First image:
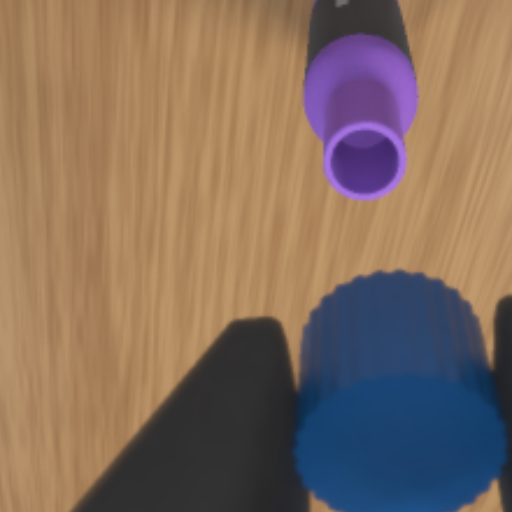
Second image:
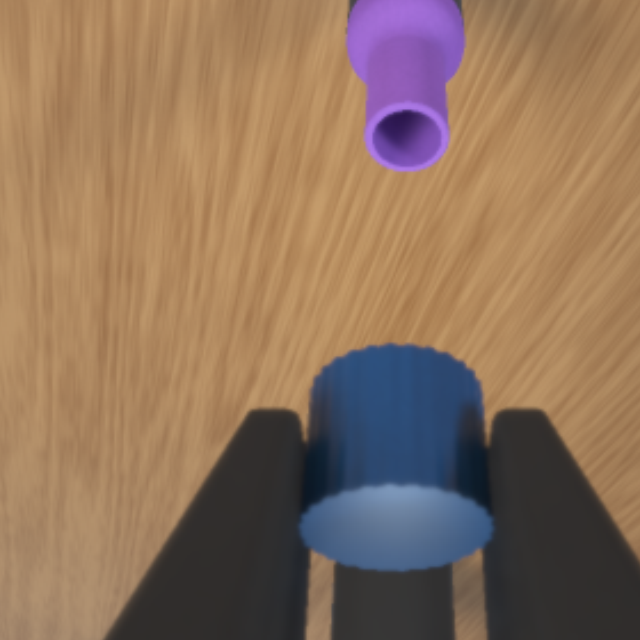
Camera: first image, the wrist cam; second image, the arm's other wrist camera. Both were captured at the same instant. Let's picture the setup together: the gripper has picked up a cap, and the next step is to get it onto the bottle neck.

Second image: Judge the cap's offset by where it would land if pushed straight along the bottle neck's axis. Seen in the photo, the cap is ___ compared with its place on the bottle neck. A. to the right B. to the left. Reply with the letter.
B
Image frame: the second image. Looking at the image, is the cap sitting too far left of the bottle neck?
Yes
